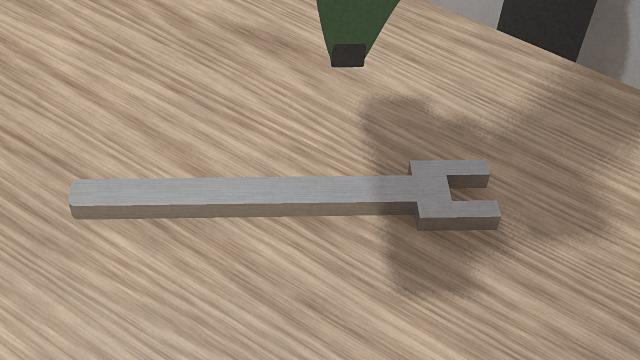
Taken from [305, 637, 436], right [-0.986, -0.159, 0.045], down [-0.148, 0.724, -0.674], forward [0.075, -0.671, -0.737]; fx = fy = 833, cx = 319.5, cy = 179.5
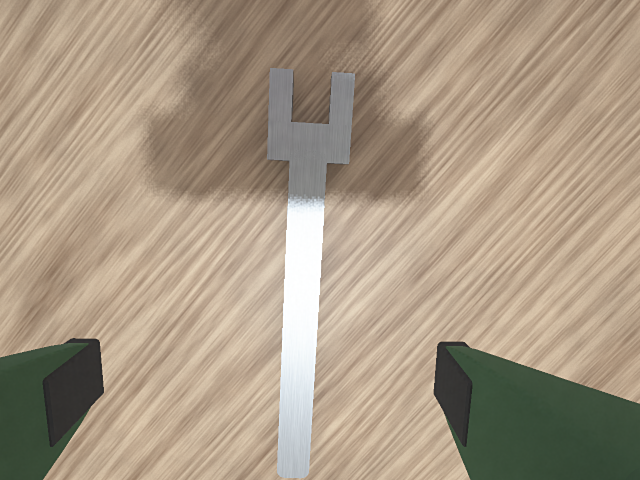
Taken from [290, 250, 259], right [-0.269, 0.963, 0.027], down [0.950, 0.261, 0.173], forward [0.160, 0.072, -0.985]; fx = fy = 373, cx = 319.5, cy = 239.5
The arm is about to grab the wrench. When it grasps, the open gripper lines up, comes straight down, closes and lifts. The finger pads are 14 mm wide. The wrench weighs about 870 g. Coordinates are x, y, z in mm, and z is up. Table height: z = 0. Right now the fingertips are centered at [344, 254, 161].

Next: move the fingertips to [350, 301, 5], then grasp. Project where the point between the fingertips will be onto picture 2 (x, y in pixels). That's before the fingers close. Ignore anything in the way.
[356, 276]

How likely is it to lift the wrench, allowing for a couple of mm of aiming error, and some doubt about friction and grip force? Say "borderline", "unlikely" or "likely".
unlikely
